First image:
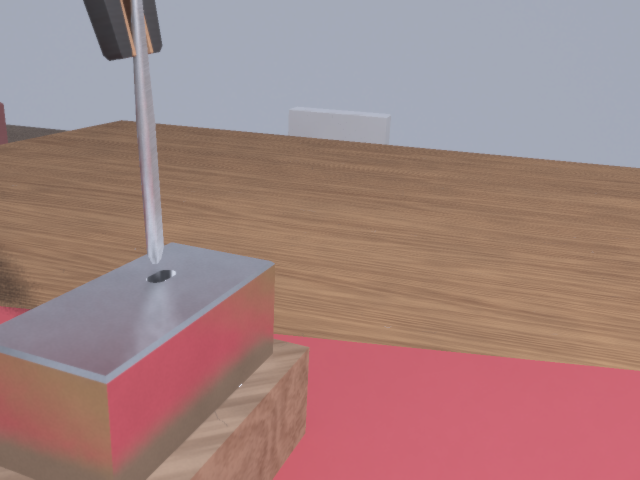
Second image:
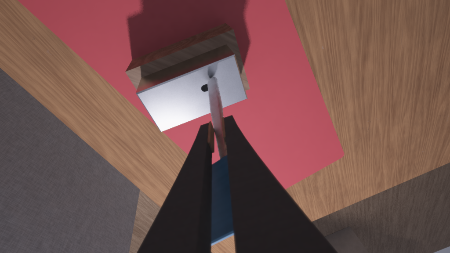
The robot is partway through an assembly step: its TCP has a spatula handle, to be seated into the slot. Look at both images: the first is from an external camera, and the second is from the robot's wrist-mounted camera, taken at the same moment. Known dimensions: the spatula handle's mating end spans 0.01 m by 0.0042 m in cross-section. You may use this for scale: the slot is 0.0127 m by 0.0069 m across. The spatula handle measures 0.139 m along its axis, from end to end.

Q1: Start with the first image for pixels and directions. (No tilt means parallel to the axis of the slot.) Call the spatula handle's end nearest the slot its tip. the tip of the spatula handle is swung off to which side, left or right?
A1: right
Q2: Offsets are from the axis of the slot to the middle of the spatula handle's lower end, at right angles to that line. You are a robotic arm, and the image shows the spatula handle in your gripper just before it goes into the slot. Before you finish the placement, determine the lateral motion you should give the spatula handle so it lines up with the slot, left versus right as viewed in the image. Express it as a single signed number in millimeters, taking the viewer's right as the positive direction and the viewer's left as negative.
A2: +1.5 mm
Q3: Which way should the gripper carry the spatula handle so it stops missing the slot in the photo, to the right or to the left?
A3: It should carry it to the right.
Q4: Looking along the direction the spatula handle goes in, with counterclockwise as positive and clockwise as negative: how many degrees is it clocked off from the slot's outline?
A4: 20°
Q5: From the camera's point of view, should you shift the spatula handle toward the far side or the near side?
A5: The near side
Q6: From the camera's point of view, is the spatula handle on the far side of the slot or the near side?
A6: The far side
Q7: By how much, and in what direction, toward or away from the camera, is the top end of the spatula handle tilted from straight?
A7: 5° toward the camera
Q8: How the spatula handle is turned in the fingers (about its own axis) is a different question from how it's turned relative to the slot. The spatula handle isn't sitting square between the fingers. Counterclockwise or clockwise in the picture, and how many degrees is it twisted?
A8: Counterclockwise, 20°
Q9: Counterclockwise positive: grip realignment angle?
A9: -20°
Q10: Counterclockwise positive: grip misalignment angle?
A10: +20°
